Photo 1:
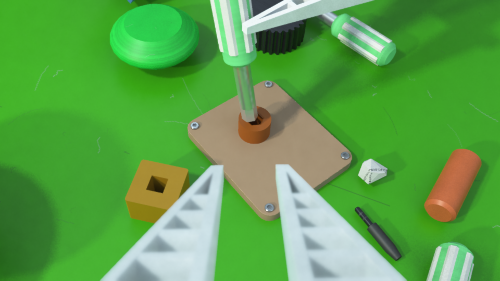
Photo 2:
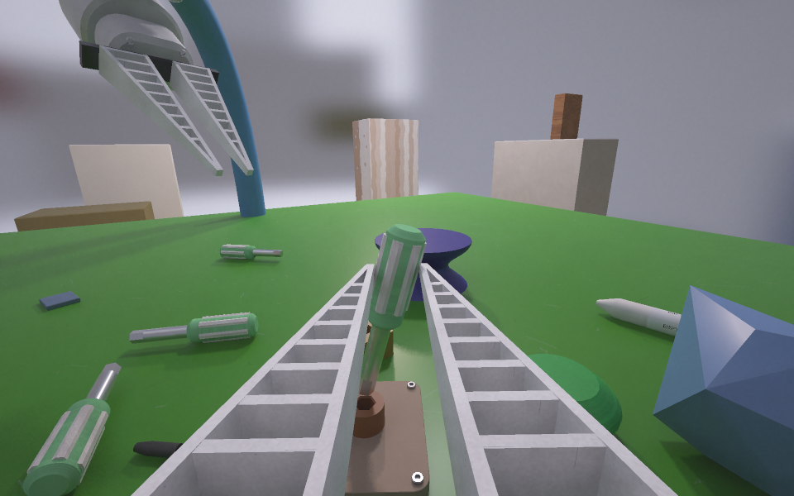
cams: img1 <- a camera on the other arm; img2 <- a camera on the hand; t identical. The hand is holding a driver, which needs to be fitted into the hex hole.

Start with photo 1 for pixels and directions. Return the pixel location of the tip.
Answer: (250, 117)
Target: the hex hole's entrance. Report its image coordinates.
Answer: (254, 118)
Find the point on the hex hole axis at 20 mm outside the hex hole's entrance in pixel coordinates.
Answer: (256, 97)
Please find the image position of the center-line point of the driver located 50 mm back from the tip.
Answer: (238, 47)
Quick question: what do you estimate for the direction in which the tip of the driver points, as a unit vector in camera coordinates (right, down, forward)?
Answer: [0.13, 0.75, 0.65]
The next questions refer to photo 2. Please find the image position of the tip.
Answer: (364, 390)
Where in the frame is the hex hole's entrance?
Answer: (364, 402)
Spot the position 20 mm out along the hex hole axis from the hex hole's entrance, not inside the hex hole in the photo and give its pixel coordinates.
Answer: (363, 370)
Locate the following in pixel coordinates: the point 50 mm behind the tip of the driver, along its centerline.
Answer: (386, 308)
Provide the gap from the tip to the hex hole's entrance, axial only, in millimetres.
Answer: 4.1 mm
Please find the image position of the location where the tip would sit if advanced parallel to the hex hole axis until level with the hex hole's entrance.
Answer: (364, 396)
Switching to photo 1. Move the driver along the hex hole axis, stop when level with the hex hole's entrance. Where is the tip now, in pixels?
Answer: (249, 122)
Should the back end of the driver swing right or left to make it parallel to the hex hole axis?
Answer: right
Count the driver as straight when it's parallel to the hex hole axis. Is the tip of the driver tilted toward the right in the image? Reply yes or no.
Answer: yes
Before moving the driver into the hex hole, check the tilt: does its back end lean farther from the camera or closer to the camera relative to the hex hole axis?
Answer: farther
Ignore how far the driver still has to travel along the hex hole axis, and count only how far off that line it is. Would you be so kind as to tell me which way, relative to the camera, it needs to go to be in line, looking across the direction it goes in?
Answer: Away from the camera
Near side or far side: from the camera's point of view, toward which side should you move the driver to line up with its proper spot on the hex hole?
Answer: Far side
